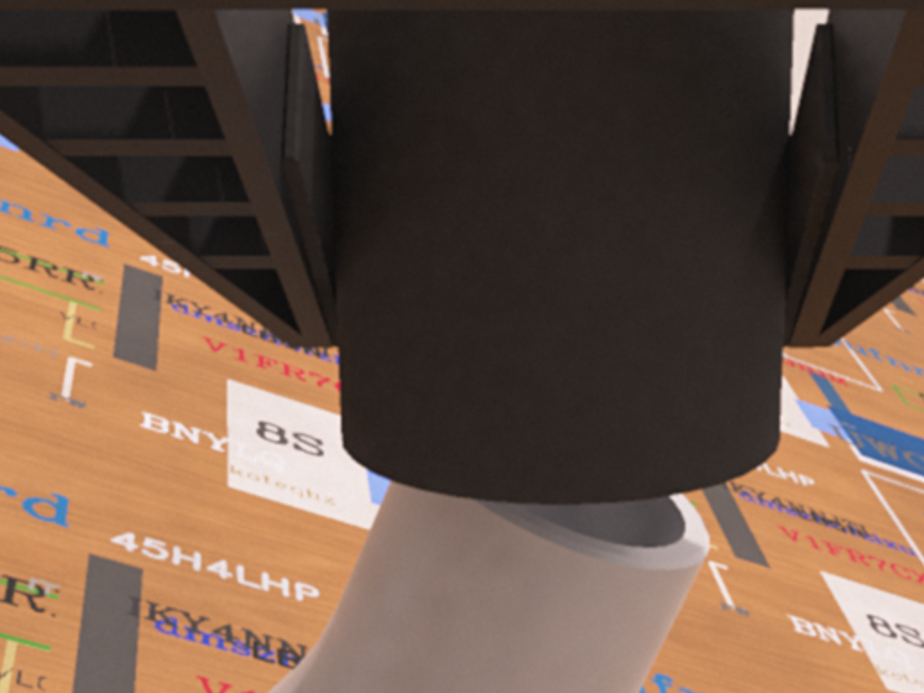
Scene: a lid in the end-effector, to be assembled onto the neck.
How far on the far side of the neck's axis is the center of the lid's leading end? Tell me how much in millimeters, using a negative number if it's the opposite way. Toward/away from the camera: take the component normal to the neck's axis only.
-9.7

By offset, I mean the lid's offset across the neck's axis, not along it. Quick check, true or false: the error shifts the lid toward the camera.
True

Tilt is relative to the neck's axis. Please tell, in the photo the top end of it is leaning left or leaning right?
left

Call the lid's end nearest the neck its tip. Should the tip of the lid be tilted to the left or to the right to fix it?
The tip should be tilted to the left.
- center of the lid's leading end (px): [560, 437]
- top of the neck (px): [566, 476]
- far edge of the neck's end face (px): [586, 432]
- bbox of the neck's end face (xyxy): [423, 400, 705, 560]
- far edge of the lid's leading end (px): [588, 382]
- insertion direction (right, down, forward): [-0.39, 0.86, 0.34]
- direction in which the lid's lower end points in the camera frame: [0.00, 0.96, 0.29]
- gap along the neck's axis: 6.0 mm
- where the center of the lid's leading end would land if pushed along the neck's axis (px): [526, 511]
